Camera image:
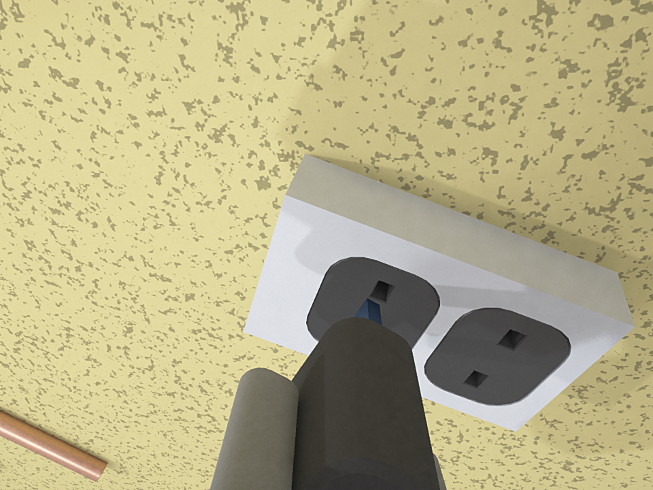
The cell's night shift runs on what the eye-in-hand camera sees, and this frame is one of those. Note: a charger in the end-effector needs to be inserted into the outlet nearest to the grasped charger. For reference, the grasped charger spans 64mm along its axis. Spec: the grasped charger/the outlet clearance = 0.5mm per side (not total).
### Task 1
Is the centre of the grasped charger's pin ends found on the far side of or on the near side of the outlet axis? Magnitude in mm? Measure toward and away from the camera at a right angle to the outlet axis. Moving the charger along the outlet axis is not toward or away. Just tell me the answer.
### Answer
4.8 mm to the near side

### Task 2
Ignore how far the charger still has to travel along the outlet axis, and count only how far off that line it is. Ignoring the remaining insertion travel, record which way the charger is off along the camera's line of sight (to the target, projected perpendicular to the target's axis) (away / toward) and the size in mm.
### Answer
Toward, 4.8 mm

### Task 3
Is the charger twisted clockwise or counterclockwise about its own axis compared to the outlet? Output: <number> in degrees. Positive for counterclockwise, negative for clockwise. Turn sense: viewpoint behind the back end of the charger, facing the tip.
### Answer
-12

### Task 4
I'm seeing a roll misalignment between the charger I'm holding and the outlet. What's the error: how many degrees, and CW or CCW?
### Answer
12° CW

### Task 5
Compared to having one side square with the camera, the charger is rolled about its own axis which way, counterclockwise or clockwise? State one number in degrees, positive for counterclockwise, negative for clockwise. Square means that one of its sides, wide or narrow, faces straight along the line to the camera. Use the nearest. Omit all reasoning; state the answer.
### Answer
-31

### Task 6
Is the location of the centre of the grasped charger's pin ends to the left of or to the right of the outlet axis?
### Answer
left

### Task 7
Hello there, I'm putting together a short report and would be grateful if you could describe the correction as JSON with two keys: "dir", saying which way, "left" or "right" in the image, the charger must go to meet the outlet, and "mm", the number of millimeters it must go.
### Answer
{"dir": "right", "mm": 5.3}

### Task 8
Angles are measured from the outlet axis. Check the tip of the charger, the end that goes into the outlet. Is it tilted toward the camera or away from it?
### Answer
Away from it

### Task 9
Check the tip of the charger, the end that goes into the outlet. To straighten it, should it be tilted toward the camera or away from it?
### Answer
Toward the camera

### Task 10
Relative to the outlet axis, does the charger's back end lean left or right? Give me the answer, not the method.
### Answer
right

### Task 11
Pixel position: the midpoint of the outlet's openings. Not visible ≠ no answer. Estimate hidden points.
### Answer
[369, 315]

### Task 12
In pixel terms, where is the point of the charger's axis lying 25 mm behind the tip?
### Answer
[344, 397]

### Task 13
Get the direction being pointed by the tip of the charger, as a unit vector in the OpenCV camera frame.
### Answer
[0.04, -0.38, 0.93]

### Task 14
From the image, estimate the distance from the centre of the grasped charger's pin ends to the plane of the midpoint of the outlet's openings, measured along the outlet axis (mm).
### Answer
15.0

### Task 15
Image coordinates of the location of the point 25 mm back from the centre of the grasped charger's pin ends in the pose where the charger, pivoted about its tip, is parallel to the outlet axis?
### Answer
[327, 417]

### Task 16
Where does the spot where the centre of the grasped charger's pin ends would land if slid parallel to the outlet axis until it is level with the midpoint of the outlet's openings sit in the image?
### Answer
[354, 300]

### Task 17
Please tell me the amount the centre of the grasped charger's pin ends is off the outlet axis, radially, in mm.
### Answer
7.2
